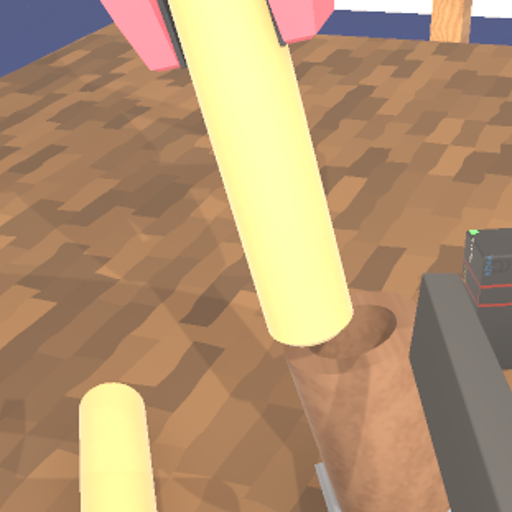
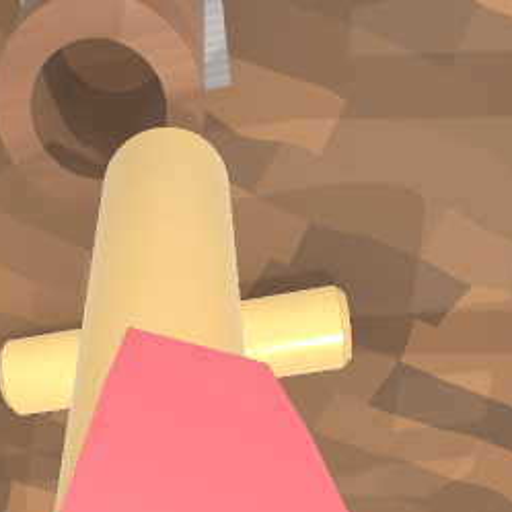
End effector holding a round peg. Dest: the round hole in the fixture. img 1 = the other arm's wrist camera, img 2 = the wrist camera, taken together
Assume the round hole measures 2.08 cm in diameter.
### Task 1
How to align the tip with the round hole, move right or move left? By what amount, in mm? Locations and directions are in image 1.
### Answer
7.7 mm right
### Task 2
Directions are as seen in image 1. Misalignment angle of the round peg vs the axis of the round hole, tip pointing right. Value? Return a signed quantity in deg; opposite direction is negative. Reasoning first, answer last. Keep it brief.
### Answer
Tip at [312, 326]
50 mm back along its center line: [252, 110]
If it were straight, that would be at [240, 111]
The difference has a component of 12.6 px right
At about 5.38 px/mm, that's 12.6 / 5.38 = 2.3 mm
Its tail end leans asin(2.3 / 50) = 3° that way, so its tip points left
So: -3
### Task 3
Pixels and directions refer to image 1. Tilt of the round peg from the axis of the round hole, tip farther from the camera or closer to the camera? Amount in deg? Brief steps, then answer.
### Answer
If it were straight, the round peg would be seen about 59° from end-on
It's seen about 57° from end-on
Its tail end leans 59 - 57 = 2° closer to the camera, so its tip points farther from the camera
So: 2° farther
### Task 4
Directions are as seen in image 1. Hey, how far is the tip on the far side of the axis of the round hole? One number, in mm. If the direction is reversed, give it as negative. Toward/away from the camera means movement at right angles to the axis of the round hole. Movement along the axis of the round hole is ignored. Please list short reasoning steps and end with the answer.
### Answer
Image 1: tip at [312, 326], round hole at [351, 330]
Image 2: tip at [165, 185], round hole at [98, 113]
Let g be the gap along the axis, d the offset away from image 1's camera, and s the offset to the right in image 1
s ≈ -7.7 mm
In image 1 it looks 3.3 mm out along the axis: 0.85 g + 0.53 d + 0.01 s = 3.3
In image 2 it looks 11.8 mm across the axis (right is positive): -0.92 d - 0.4 s = 11.8
Solving: g = 9.9 mm, d = -9.5 mm
So: -9.5
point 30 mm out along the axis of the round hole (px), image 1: [315, 215]
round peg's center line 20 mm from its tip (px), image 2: [164, 254]
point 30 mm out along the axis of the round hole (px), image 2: [78, 217]
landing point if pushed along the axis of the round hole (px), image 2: [167, 154]
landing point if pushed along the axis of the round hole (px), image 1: [324, 363]
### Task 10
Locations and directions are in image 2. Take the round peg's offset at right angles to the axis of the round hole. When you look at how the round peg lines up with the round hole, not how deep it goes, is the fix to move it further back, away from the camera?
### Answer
No
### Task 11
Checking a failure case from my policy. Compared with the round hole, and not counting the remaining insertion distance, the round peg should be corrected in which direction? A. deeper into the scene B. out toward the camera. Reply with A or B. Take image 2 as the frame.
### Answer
B
